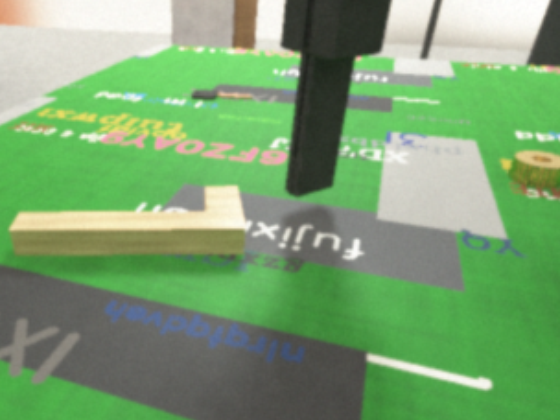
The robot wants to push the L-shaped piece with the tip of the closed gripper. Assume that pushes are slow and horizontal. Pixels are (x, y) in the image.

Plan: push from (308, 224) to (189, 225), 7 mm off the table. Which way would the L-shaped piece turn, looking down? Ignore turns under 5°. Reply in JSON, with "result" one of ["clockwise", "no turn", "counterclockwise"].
{"result": "no turn"}
